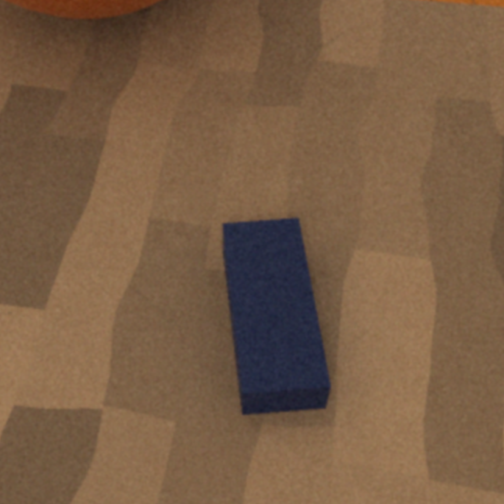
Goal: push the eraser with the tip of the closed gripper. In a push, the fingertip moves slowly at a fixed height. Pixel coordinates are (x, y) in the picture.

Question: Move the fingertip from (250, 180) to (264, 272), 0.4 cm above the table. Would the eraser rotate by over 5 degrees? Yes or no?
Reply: No
